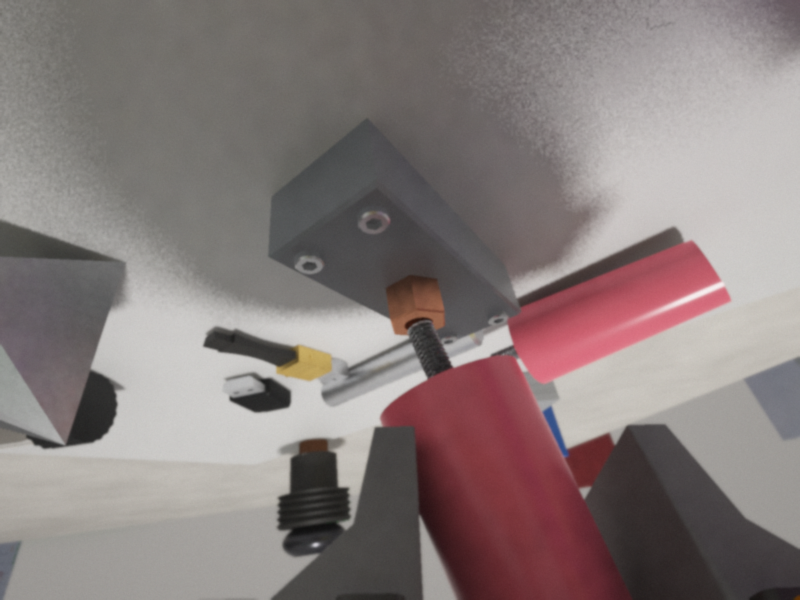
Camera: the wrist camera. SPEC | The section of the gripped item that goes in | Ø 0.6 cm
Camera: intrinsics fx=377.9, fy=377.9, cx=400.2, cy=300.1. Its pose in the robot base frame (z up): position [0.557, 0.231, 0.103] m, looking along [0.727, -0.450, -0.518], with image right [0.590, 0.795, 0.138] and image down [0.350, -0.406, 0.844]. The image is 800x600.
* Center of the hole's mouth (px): (418, 324)
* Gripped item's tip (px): (419, 327)
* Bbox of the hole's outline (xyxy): [404, 317, 433, 331]
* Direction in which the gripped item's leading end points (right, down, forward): [-0.35, -0.80, 0.49]
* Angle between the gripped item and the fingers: 30 degrees
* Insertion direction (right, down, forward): [-0.14, -0.84, 0.52]
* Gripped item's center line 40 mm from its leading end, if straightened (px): (462, 554)
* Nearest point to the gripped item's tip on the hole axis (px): (420, 336)
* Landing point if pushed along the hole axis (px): (417, 315)

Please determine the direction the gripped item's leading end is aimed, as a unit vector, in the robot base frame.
[-0.13, -0.18, -0.98]

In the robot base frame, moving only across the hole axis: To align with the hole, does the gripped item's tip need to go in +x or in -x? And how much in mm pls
+x, 3.7 mm

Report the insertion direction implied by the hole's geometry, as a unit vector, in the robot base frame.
[0.00, 0.00, -1.00]

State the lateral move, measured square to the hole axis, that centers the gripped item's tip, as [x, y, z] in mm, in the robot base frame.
[3.7, -2.2, 0.0]

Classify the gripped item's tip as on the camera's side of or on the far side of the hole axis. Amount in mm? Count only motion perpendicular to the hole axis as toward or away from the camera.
Camera's side, 4.3 mm

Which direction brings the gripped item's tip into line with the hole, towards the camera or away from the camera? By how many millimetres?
Away, 4.3 mm

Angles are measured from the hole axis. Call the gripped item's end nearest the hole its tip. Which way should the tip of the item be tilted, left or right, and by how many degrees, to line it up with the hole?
Right, 13 degrees

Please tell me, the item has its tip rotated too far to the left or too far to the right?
Too far to the left.
